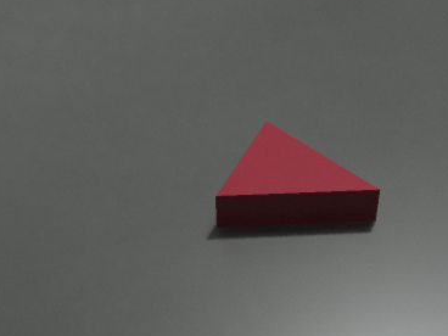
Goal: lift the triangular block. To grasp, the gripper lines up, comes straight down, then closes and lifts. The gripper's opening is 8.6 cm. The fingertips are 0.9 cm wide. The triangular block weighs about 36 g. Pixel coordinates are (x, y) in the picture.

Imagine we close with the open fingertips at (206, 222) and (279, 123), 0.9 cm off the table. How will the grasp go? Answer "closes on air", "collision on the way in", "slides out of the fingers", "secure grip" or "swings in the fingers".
secure grip
